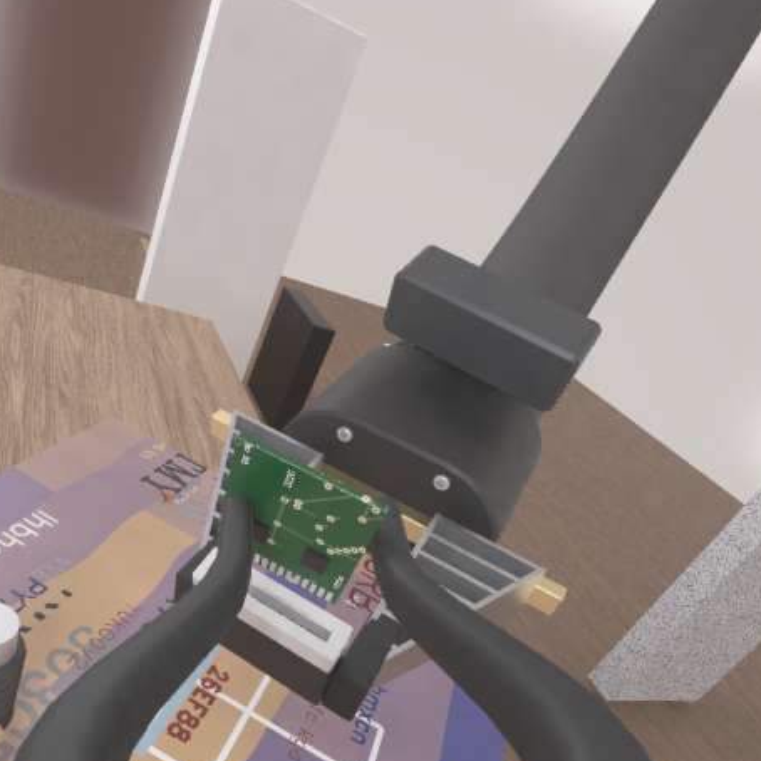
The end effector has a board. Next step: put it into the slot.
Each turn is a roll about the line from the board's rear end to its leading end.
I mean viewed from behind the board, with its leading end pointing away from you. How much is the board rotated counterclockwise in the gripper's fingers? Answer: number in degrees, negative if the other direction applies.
-26.4
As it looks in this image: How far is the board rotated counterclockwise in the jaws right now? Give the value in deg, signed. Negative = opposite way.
-26.4
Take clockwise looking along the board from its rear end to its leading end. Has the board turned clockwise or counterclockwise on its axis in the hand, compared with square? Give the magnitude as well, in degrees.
26.4° clockwise
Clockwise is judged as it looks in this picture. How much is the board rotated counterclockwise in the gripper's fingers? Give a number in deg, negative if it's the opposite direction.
-26.4
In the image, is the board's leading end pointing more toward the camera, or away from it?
away
